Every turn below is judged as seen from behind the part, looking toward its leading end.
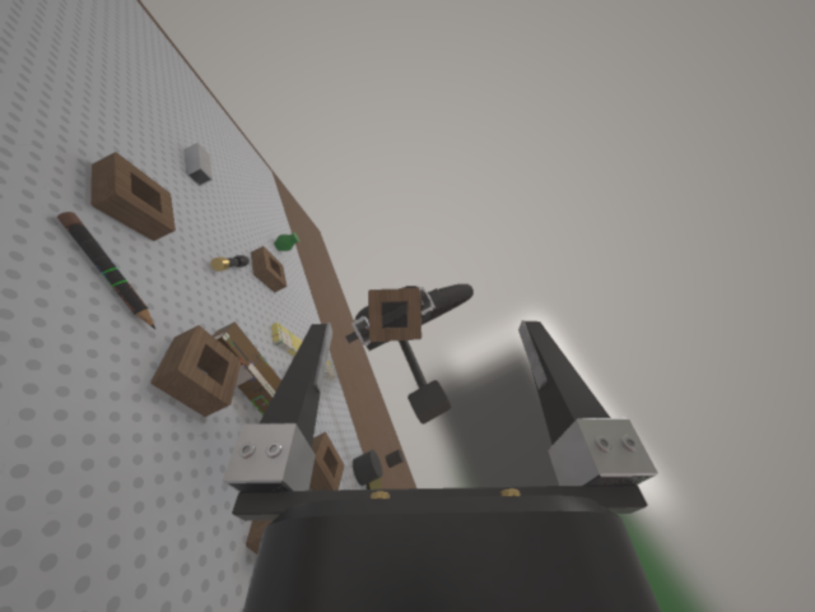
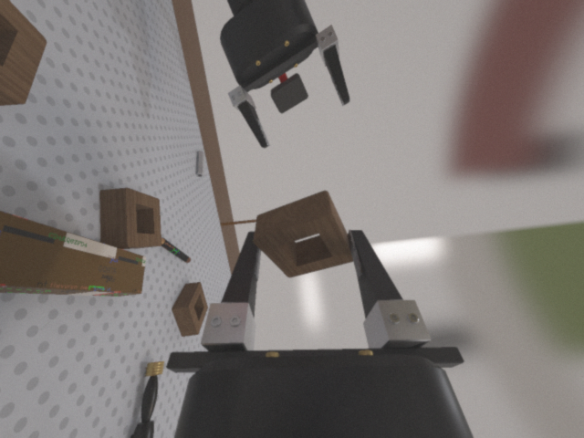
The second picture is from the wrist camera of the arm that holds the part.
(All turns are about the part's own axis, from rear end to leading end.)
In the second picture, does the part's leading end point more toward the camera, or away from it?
away
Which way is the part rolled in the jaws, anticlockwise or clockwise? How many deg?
anticlockwise, 25.5 deg
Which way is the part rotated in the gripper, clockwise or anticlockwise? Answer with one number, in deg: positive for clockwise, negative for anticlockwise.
-25.5
